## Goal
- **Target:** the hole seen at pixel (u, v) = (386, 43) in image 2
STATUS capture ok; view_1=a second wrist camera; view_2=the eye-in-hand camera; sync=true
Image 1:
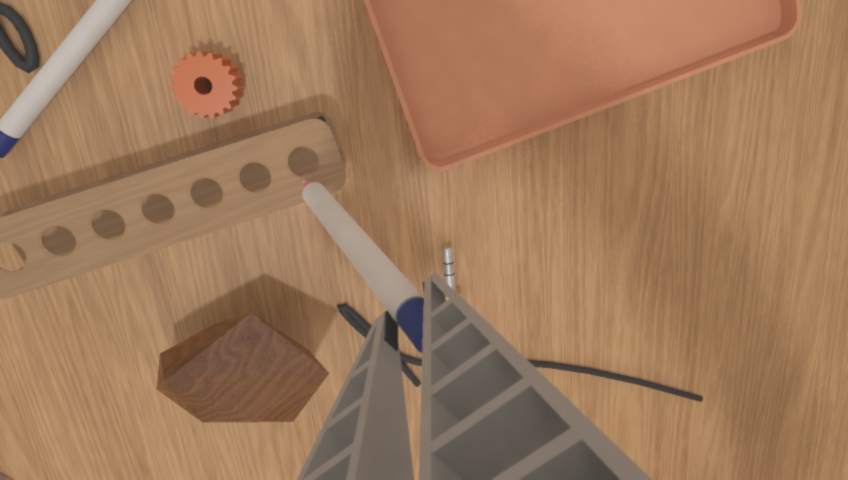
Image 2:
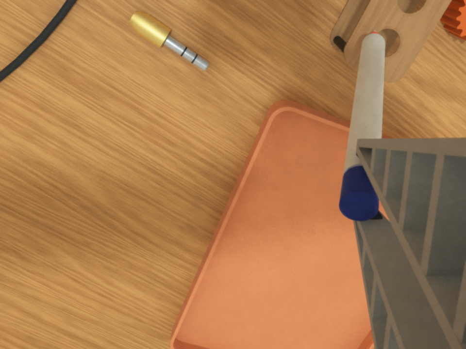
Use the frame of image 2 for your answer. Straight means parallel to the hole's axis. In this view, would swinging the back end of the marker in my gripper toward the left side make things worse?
Yes

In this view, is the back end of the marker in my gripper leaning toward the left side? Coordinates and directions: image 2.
Yes

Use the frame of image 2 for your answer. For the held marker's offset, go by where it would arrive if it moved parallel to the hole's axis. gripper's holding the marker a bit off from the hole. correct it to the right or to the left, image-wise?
to the right

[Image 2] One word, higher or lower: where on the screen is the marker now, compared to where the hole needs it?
higher

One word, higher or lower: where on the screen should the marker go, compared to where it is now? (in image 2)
lower

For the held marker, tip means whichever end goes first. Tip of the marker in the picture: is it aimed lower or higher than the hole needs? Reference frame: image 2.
higher
